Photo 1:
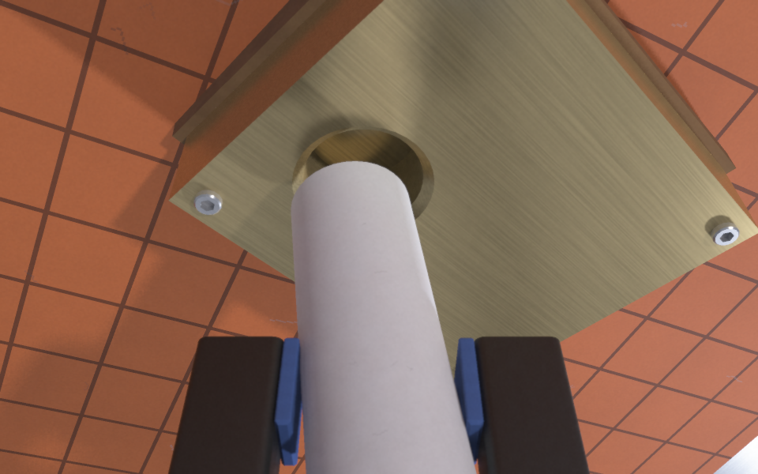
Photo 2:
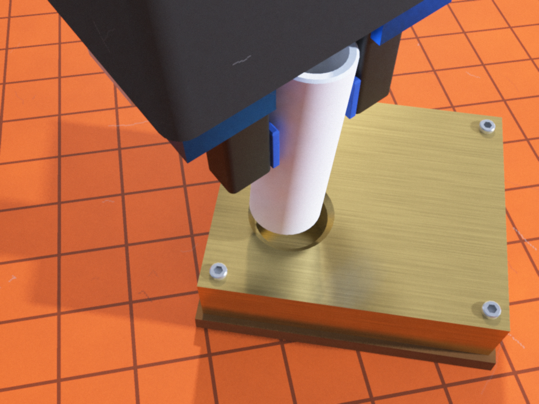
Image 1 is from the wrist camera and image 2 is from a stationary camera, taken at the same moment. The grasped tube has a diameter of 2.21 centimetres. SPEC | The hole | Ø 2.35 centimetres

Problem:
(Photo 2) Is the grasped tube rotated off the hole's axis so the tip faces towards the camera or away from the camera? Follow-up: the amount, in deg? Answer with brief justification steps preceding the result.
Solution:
If it were straight, the grasped tube would be seen about 31° from end-on
It's seen about 35° from end-on
Its tail end leans 35 - 31 = 4° away from the camera, so its tip points towards the camera
Answer: 4° towards
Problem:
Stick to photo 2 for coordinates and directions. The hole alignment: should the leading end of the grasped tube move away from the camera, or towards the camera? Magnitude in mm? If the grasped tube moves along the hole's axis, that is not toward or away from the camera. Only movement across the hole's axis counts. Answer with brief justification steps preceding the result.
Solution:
Photo 2: tip at [285, 204], hole at [291, 212]
Photo 1: tip at [350, 209], hole at [363, 185]
Let g be the gap along the axis, d the offset away from photo 2's camera, and s the offset to the right in photo 2
s ≈ -2.1 mm
In photo 2 it looks 2.6 mm out along the axis: 0.51 g + 0.86 d + 0.01 s = 2.6
In photo 1 it looks 4.4 mm out along the axis: 0.63 g - 0.59 d + 0.51 s = 4.4
Solving: g = 7.4 mm, d = -1.4 mm
Answer: 1.4 mm away
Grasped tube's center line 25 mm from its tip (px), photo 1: [365, 309]
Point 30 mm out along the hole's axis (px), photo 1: [365, 300]
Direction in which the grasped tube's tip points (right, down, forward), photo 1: [-0.12, -0.67, 0.73]
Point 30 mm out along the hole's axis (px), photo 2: [294, 158]
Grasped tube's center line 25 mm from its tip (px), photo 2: [293, 152]
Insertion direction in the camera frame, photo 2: [0.00, 0.52, 0.85]
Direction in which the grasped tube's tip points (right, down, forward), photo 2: [-0.08, 0.57, 0.82]
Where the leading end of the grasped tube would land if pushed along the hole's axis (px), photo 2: [284, 216]
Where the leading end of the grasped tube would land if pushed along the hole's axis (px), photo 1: [350, 184]
